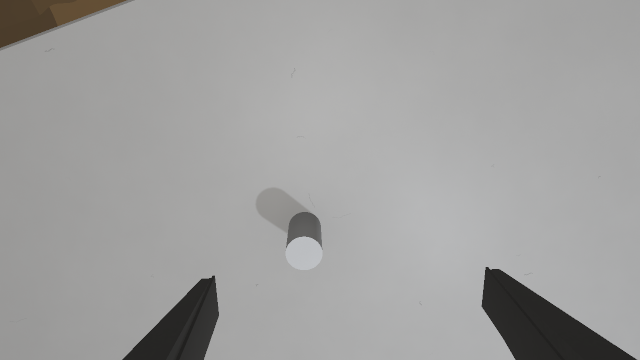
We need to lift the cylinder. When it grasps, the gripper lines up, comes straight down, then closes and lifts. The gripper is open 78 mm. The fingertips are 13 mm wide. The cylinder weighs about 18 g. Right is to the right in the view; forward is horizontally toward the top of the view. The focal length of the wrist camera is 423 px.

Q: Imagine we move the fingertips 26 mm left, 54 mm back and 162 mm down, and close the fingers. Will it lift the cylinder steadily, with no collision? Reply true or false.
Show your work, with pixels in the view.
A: Open fingertips: [233, 235] and [346, 232]
Their height above the table: 24 mm
Way in: clear.
The fingers overlap it by 20 mm from their tips.
Width at the pads: 24 mm
Once gripped, the pads press on it head-on.
Weight: about 18 g
Center of mass: [304, 239], 7 mm horizontally from the middle of where it's gripped
The pads can hold that.
Answer: true

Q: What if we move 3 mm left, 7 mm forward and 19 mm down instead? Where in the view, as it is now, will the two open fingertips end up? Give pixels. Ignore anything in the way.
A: [217, 246] and [454, 239]

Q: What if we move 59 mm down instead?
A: [246, 219] and [429, 213]
